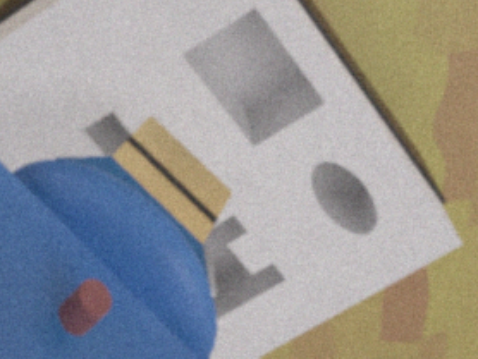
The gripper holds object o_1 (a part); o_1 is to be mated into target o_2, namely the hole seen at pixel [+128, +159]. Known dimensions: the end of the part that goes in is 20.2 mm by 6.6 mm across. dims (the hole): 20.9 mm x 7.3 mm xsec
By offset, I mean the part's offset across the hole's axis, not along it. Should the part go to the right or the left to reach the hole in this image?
The left
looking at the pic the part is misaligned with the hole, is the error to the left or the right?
to the right
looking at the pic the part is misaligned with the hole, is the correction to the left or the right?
to the left
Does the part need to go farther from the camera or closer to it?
Farther from the camera, by 10.0 mm.
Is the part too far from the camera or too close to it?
Too close to the camera, by 10.0 mm.
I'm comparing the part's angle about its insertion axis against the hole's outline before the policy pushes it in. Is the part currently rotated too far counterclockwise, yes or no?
Yes.
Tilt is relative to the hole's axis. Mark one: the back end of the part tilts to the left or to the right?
left
